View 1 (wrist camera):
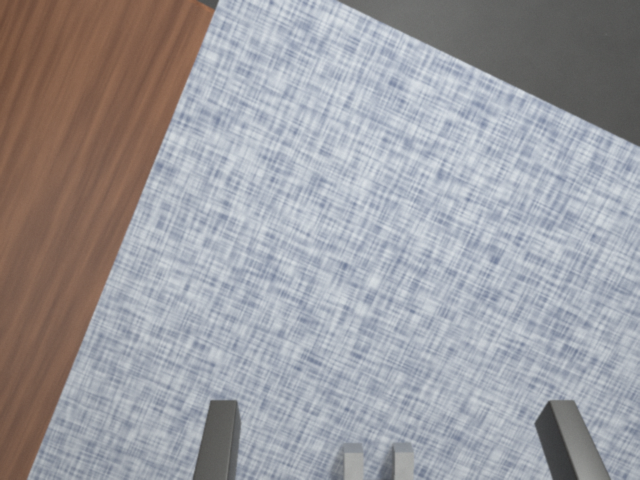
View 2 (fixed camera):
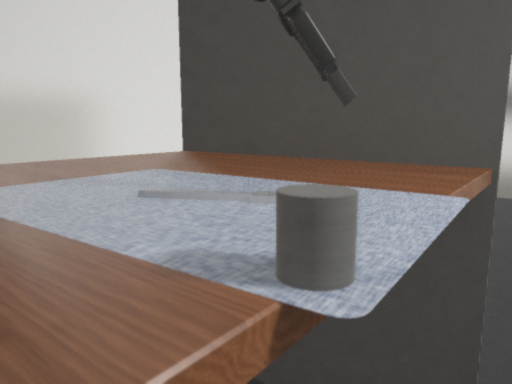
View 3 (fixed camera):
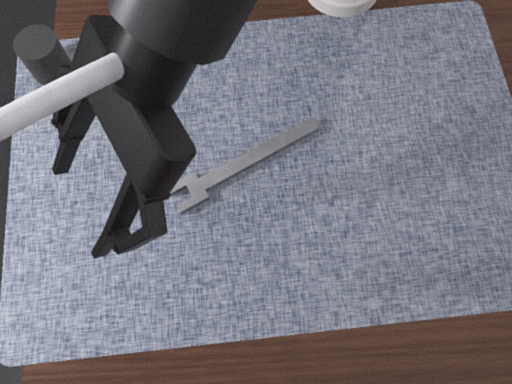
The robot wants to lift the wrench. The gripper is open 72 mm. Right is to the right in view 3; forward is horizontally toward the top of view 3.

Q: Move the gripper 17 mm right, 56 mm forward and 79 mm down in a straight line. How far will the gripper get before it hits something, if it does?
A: All the way
